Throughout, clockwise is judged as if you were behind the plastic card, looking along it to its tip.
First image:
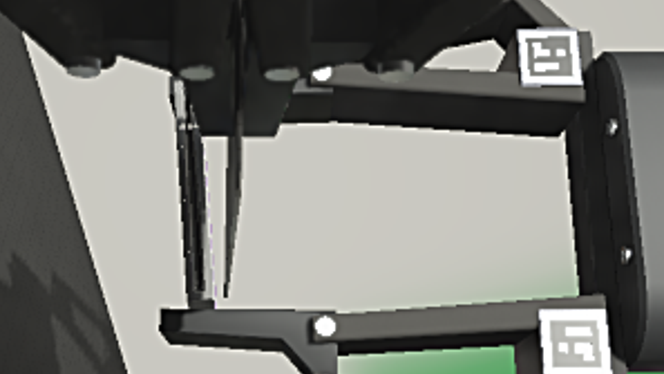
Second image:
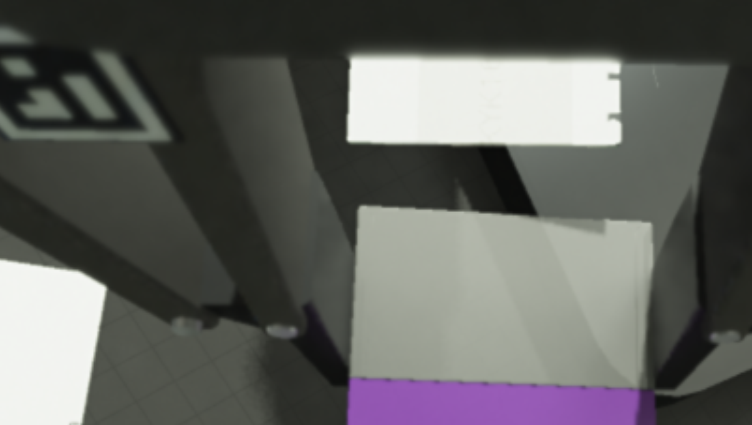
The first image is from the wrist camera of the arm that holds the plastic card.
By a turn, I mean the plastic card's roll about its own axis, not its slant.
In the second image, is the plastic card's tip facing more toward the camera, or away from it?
Toward
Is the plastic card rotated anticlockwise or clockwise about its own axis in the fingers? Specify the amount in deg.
0 degrees
